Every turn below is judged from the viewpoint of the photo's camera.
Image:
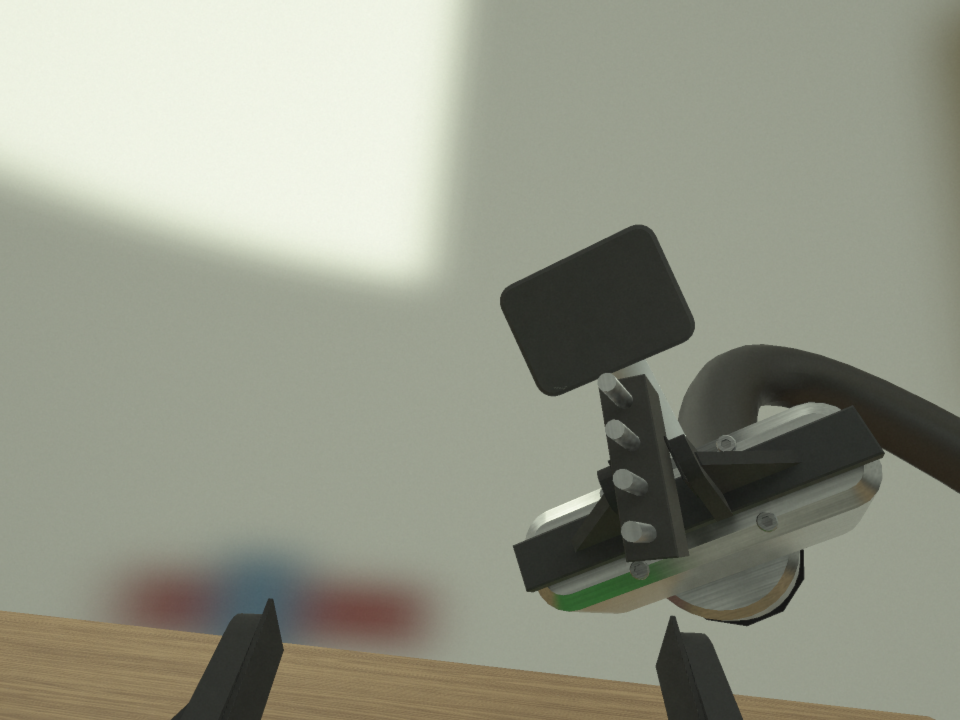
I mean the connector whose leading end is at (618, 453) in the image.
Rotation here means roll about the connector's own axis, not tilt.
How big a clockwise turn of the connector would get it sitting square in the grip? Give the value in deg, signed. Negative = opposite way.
-15

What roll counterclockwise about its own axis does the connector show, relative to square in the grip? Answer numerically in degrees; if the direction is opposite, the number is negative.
-15
